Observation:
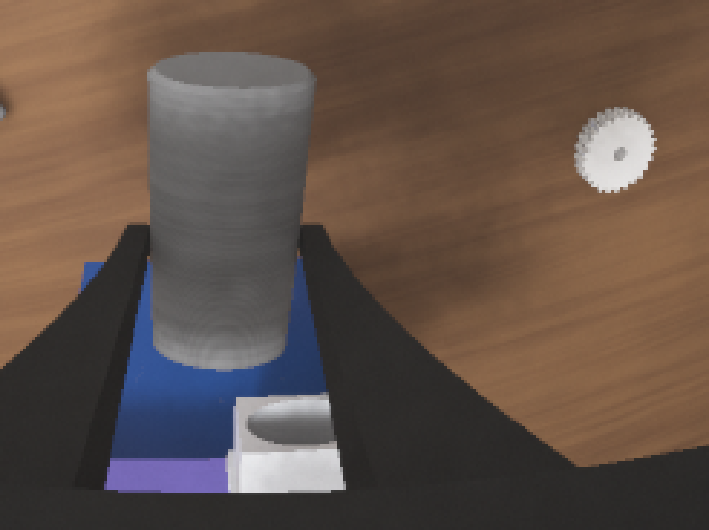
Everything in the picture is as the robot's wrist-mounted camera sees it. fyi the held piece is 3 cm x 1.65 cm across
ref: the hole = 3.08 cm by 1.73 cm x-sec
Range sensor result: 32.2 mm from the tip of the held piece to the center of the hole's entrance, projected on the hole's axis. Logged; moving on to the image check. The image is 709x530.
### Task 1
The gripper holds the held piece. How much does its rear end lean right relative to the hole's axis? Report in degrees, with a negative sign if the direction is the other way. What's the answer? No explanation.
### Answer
2
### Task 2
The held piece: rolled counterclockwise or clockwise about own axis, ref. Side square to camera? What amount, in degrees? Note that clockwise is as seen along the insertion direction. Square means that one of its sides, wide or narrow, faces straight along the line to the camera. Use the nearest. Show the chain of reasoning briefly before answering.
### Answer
Across its tip, its midline runs from (159, 344) to (279, 347)
Square to the camera, that would run from (159, 342) to (279, 348)
So it's rolled about 2° counterclockwise
Answer: 2° counterclockwise
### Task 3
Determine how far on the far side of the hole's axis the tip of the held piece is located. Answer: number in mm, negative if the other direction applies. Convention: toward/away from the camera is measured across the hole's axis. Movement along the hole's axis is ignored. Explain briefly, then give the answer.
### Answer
Tip at (219, 346), hole at (305, 421)
Gap along the axis ≈ 32.2 mm
Pushed straight in, it lands at (218, 444)
Its miss has a component of 26.2 px closer to the camera
Scale that way ≈ 2.72 px/mm
Offset = 26.2 / 2.72 = 9.6 mm
Answer: -9.6
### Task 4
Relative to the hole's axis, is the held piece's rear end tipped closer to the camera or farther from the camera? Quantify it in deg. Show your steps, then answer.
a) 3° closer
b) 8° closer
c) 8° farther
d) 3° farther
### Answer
If it were straight, the held piece would be seen about 51° from end-on
It's seen about 43° from end-on
Its rear end leans 51 - 43 = 8° closer to the camera, so its tip points farther from the camera
Answer: b
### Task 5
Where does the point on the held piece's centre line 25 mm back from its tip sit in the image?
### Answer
(223, 263)
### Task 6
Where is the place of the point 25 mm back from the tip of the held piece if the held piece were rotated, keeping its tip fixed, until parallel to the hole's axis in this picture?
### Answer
(219, 253)
